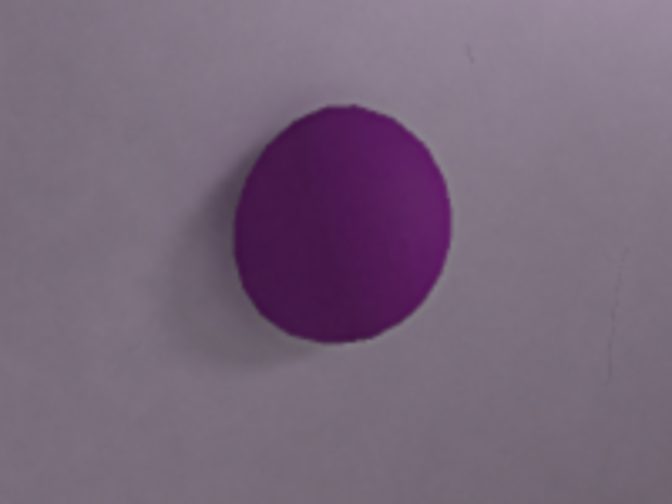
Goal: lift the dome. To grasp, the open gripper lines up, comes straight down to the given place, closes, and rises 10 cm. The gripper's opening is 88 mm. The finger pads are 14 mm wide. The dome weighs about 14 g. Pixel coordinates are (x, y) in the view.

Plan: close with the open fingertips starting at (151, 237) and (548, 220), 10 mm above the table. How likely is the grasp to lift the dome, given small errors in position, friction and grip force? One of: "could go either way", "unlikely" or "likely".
could go either way
